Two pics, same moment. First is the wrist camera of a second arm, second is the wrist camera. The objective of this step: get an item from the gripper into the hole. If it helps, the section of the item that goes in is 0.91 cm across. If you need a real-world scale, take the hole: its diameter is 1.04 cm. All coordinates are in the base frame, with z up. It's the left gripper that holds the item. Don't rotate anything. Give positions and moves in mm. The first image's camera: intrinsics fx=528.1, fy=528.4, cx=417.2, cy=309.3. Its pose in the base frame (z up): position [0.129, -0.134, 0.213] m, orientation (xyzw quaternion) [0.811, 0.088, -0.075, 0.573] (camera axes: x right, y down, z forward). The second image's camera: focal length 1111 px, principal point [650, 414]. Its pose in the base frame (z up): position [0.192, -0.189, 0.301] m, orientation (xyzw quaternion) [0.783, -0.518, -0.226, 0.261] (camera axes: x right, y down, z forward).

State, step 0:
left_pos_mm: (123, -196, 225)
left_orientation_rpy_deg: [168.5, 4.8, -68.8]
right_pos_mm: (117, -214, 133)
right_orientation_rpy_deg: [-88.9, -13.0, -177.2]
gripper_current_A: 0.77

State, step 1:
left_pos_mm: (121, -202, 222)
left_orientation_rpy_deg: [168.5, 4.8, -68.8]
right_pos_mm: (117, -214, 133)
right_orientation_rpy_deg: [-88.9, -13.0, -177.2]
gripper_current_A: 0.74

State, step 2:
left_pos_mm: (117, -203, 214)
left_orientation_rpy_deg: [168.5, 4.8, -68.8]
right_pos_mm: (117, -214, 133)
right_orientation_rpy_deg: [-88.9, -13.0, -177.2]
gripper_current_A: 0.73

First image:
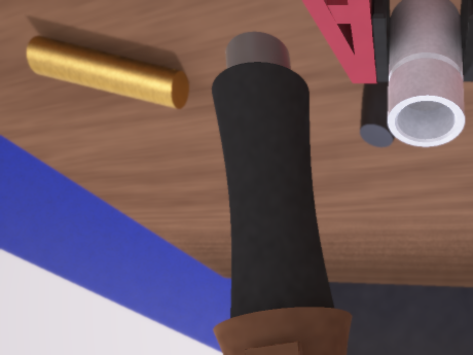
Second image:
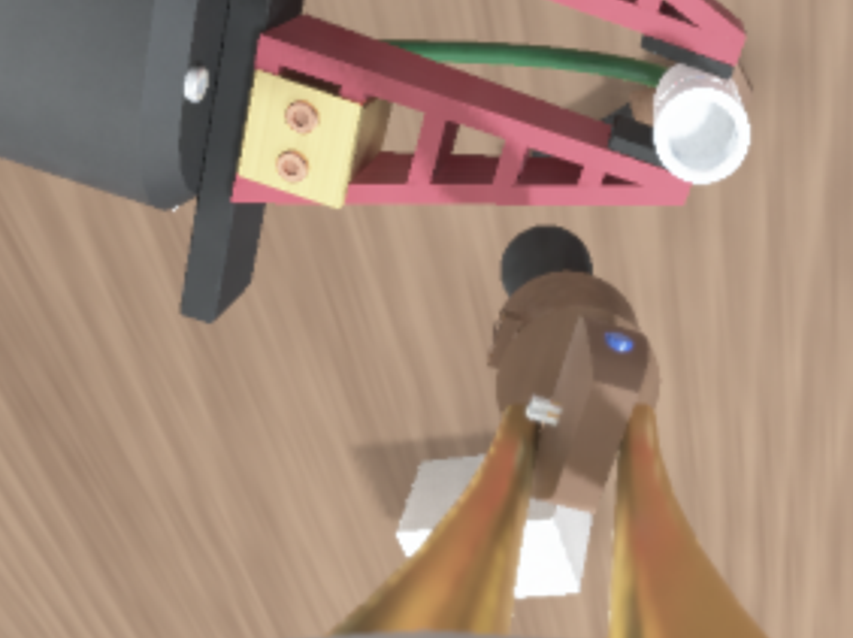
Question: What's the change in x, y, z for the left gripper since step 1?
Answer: (-4, -1, -8)
